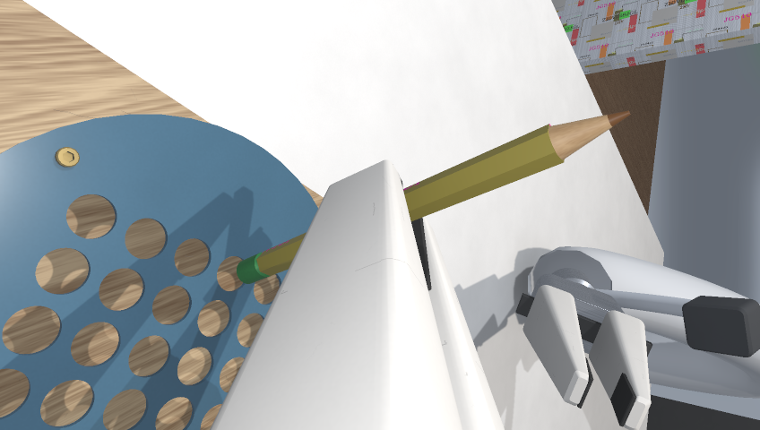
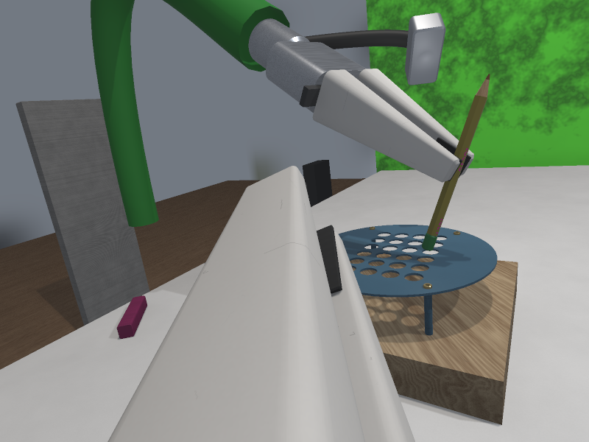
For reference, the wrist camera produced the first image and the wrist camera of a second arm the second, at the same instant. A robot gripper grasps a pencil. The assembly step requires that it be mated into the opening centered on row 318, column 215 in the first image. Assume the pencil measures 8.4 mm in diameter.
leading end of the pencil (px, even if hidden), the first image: [245, 272]
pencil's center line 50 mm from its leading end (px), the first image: [348, 229]
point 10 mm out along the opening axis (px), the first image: [231, 323]
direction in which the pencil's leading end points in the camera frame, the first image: [-0.74, 0.31, 0.59]
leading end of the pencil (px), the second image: [426, 249]
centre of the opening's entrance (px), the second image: [403, 257]
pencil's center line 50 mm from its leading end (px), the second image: [449, 184]
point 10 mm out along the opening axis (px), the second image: [403, 244]
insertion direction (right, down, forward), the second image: [0.12, 0.96, 0.27]
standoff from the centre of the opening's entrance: 8 mm
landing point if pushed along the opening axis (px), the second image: [427, 258]
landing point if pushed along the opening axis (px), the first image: [233, 270]
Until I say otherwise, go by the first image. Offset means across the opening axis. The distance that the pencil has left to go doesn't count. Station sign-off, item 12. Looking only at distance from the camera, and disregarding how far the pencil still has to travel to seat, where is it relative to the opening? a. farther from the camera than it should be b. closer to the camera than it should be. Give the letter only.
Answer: a
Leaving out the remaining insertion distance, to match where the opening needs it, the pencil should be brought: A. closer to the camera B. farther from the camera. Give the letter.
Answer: A
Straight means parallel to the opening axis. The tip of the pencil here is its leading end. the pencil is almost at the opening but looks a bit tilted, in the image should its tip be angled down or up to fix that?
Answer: its tip should be angled up.
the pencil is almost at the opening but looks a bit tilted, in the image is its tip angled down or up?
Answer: its tip is angled down.
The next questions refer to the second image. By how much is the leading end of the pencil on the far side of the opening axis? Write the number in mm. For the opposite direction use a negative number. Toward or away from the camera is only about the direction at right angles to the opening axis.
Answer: -4
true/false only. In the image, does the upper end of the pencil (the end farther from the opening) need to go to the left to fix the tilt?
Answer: true
